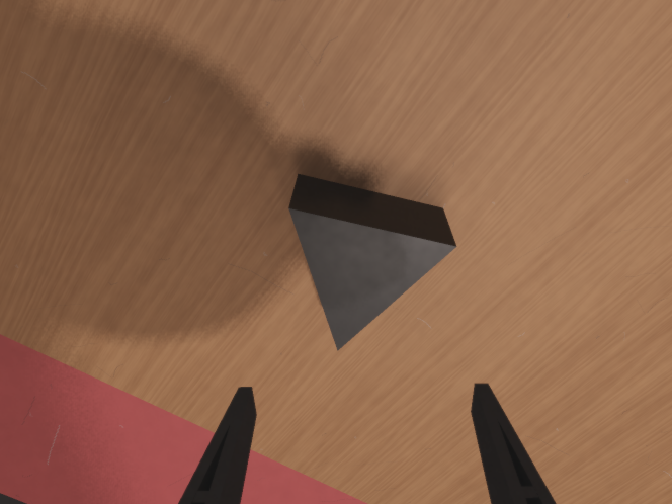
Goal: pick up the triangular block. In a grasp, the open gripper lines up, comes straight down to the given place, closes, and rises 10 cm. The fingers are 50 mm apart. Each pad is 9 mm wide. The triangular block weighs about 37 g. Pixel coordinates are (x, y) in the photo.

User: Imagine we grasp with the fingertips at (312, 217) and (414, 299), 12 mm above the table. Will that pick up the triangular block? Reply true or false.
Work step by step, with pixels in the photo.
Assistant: Way in: a finger hits the triangular block at (312, 227).
Answer: false
